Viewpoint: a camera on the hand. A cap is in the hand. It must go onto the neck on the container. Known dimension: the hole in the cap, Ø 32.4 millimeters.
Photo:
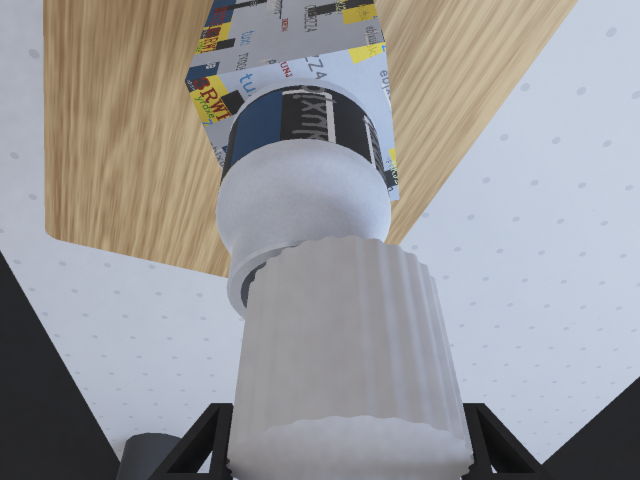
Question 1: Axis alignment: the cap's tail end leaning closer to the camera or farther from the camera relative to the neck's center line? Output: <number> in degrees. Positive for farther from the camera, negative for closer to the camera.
0

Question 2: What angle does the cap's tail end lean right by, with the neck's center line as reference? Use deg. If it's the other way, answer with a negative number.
-1

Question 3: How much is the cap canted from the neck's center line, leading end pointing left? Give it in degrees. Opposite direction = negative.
-1

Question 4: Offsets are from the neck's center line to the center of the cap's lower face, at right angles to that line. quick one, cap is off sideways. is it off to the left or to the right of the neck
to the right

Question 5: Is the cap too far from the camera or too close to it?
Too close to the camera, by 3 mm.

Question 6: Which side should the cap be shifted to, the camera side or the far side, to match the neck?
The far side, 3 mm.

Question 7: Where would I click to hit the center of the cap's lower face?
(342, 301)

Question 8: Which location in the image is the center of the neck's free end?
(304, 296)

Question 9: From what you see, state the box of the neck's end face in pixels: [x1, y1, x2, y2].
[229, 245, 377, 337]

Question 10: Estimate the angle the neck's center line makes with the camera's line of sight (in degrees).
52°

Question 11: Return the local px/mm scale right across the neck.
4.9

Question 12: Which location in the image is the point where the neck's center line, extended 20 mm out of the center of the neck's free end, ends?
(304, 386)

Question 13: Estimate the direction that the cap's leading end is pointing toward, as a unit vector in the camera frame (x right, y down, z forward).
[0.00, -0.71, 0.70]

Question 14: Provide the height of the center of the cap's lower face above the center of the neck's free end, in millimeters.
4 mm

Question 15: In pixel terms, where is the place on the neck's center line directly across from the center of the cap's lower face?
(304, 310)

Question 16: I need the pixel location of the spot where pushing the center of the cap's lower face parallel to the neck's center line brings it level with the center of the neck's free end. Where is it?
(341, 287)
